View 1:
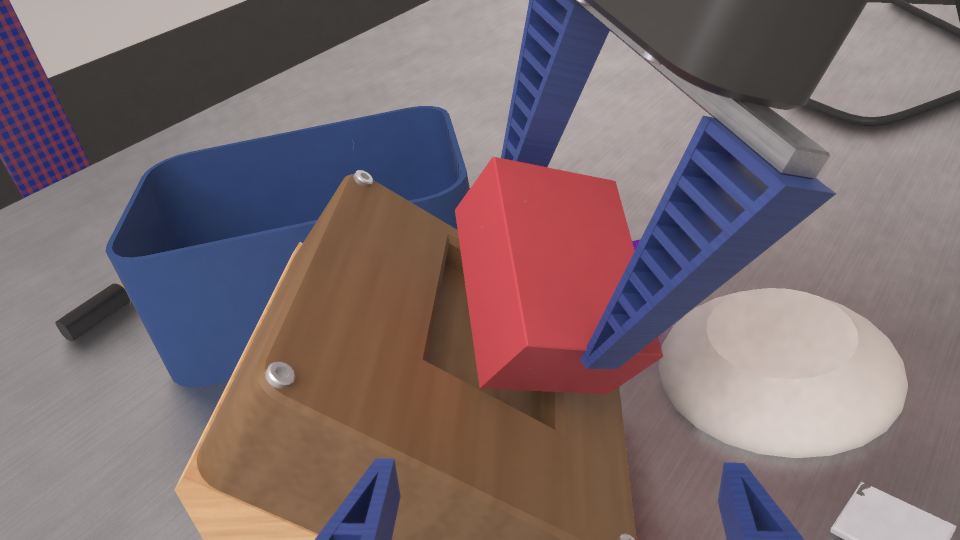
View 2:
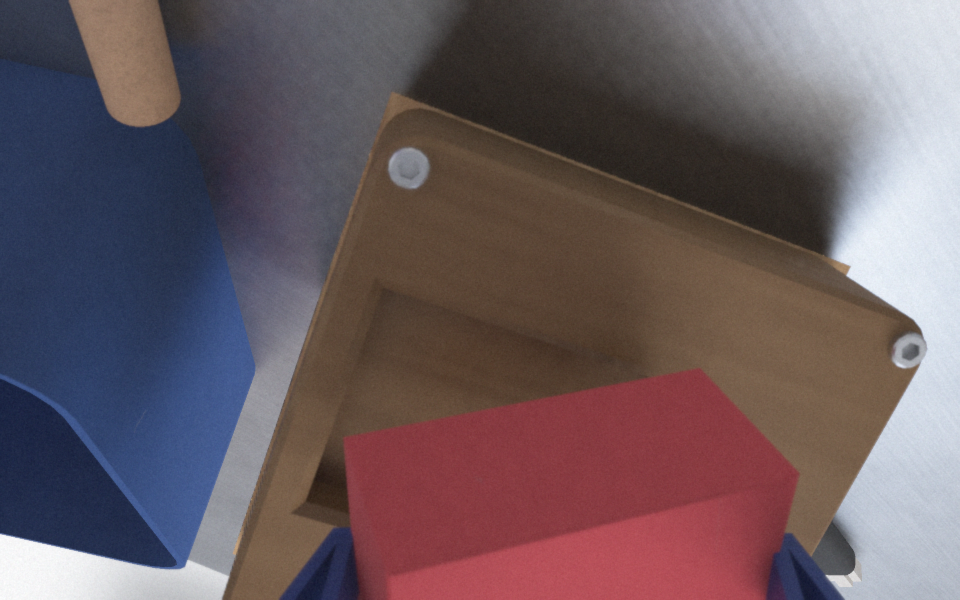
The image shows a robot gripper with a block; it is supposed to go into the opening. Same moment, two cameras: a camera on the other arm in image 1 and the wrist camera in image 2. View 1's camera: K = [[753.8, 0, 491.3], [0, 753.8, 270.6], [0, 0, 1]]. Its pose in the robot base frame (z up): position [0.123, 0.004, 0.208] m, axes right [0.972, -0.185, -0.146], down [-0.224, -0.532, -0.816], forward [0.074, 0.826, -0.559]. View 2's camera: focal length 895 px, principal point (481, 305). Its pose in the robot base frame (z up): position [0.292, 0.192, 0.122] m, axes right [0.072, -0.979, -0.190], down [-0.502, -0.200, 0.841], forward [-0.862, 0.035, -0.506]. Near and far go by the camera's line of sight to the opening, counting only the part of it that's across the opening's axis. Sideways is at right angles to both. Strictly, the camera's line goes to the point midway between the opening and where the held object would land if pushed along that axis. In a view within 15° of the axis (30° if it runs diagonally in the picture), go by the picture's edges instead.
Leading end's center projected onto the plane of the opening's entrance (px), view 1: (501, 331)
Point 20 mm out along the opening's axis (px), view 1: (539, 283)
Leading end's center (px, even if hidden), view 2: (526, 501)
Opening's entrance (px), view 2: (502, 453)
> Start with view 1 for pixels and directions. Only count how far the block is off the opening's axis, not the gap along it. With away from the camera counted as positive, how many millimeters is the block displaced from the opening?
-3 mm
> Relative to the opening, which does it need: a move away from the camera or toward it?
away
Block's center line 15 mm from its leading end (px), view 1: (554, 276)
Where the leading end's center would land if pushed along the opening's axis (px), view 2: (516, 457)
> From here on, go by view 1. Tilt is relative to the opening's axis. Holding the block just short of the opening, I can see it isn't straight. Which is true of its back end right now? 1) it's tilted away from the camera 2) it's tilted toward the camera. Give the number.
2
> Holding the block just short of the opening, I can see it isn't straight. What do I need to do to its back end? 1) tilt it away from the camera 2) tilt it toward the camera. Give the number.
1
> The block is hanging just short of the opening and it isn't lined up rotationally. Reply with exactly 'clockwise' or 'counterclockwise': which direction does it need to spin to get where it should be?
clockwise
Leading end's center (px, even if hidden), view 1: (529, 300)
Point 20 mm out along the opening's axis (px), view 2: (513, 513)
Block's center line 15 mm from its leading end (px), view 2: (561, 567)
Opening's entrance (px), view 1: (501, 325)
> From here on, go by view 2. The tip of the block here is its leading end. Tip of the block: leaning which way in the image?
Left
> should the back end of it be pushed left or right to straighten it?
left
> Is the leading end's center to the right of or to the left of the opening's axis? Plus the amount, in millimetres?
Right, 2 mm
